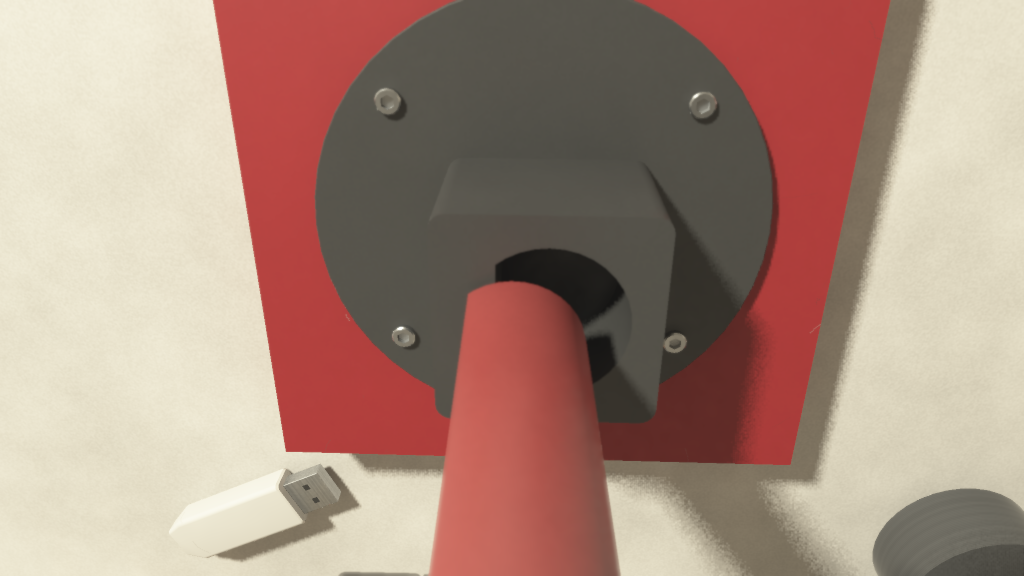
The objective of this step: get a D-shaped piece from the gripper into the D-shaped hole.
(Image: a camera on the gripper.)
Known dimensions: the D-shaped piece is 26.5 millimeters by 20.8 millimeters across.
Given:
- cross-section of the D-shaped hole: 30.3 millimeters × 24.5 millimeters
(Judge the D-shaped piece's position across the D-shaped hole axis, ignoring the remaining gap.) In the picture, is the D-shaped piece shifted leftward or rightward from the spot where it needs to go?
It's shifted leftward.
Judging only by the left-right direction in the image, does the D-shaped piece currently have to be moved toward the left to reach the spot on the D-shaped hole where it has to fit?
No
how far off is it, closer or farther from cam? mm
farther, 4 mm
